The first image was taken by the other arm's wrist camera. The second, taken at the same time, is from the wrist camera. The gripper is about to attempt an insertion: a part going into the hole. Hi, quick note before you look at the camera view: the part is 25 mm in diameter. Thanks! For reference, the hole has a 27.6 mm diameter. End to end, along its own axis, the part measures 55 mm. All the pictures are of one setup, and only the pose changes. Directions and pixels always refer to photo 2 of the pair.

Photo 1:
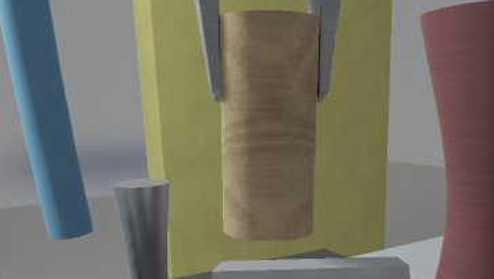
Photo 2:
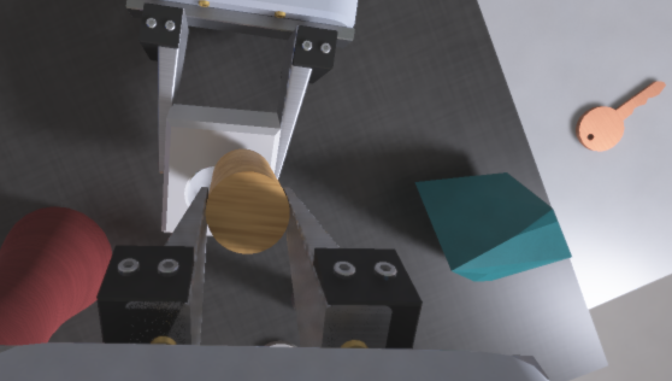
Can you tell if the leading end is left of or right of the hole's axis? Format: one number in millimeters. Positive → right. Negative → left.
10
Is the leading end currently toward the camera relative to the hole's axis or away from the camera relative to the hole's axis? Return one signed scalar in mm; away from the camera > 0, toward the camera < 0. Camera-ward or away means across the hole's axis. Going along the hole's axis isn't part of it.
-13
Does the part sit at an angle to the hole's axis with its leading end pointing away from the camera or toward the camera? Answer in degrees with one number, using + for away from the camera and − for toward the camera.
17
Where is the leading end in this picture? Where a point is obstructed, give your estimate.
[242, 179]
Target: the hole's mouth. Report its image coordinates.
[218, 195]
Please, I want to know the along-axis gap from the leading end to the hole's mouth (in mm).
8

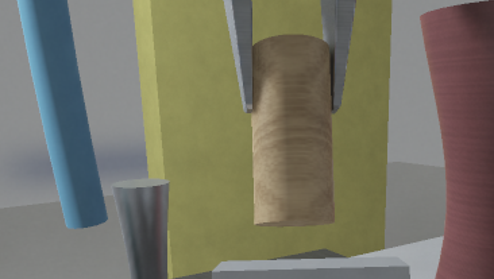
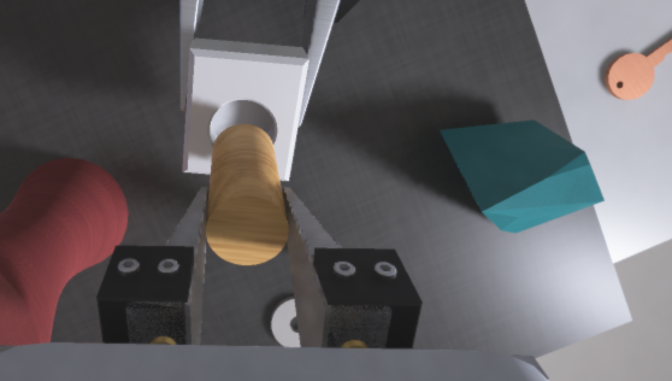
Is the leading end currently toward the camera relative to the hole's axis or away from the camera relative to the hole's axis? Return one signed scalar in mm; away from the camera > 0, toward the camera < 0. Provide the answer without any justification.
4
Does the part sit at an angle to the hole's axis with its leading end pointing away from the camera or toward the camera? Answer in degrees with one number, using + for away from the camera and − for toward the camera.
0
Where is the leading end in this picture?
[243, 152]
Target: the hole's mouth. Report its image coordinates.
[242, 131]
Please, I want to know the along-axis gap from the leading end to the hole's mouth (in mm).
11

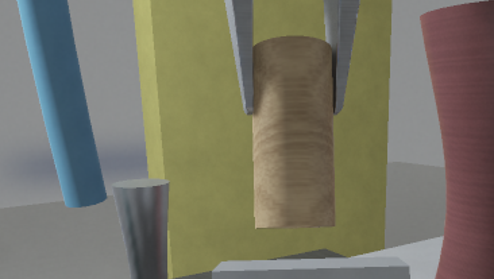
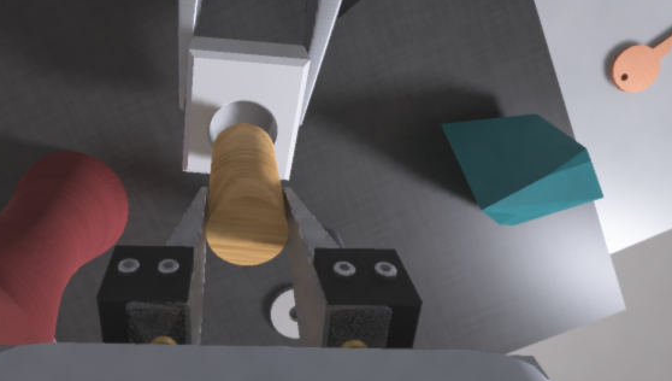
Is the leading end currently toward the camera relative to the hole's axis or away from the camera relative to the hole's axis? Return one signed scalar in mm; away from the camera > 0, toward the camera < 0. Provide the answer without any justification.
4
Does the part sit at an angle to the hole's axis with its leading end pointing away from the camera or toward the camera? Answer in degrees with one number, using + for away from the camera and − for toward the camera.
3
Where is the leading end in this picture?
[242, 151]
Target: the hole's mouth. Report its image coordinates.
[242, 132]
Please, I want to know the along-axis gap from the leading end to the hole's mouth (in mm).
10
